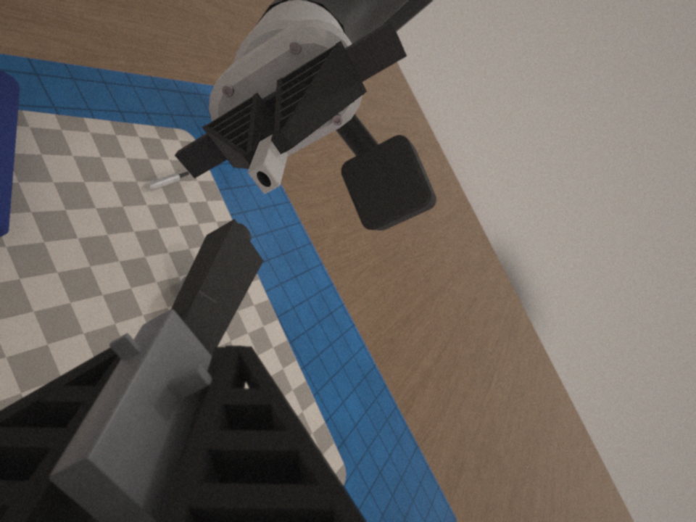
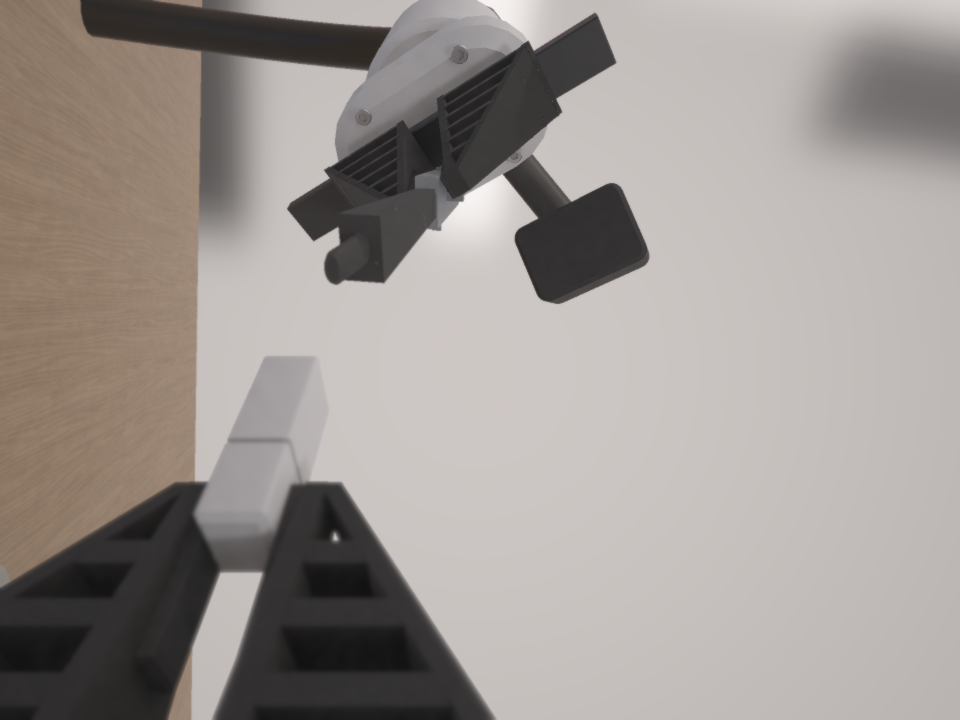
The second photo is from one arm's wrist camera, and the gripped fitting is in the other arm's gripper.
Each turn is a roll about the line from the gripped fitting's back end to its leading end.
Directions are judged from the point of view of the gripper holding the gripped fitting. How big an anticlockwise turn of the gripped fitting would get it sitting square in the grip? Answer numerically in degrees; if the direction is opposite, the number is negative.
-30
